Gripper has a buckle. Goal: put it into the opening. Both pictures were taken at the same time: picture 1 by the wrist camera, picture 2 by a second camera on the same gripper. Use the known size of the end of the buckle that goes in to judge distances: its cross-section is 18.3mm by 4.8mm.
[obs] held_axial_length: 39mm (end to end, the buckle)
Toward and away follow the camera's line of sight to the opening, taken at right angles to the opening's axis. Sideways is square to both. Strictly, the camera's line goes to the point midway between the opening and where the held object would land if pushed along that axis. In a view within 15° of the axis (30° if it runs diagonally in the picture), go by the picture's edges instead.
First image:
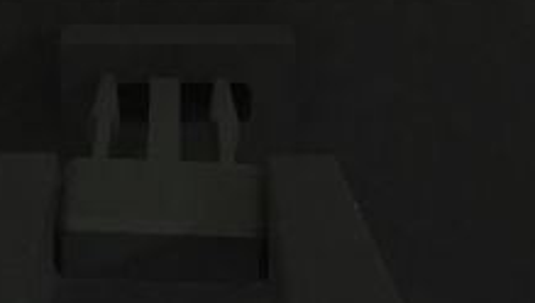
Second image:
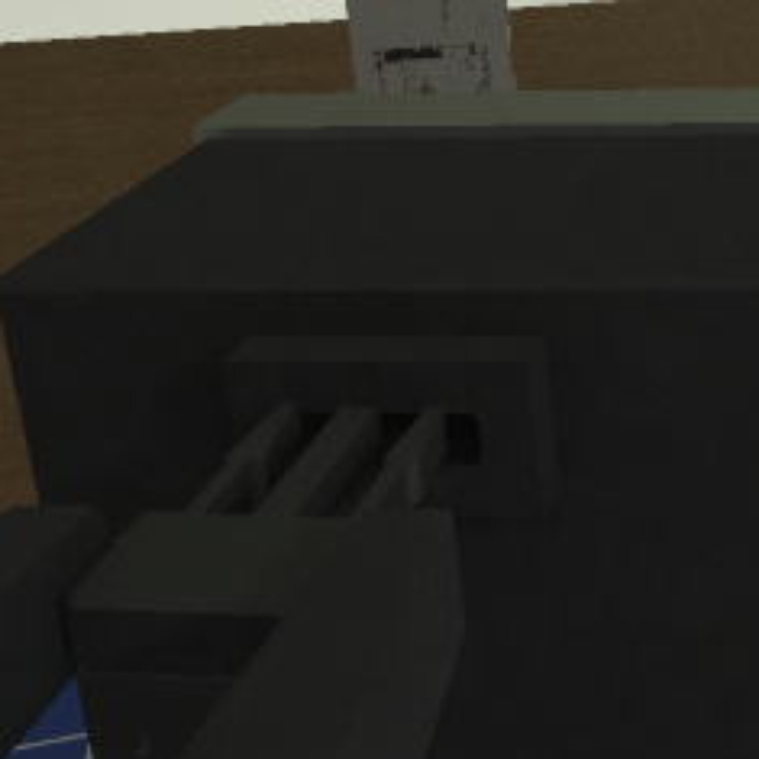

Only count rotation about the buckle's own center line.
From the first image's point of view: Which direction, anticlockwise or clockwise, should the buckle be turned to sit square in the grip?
Anticlockwise
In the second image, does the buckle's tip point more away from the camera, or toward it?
Away
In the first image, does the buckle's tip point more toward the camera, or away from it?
Away
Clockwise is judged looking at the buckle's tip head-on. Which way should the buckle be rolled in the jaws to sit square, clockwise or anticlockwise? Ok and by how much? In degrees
2° clockwise
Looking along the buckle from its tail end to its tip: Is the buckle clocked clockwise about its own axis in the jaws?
Yes
